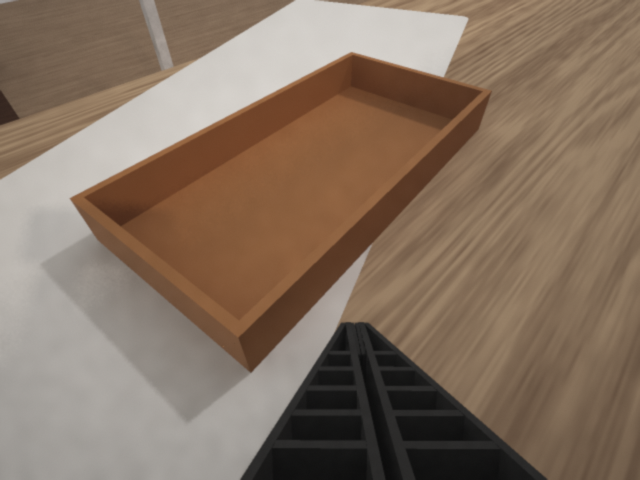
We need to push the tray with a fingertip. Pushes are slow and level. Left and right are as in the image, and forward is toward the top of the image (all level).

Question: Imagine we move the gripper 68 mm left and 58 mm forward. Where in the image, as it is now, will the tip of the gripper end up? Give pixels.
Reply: (188, 217)

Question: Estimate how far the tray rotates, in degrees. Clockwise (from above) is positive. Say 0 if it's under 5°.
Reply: 27

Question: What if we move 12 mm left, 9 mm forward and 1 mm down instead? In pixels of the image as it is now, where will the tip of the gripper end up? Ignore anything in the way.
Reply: (316, 320)

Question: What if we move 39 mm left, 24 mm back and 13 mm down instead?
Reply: (228, 435)
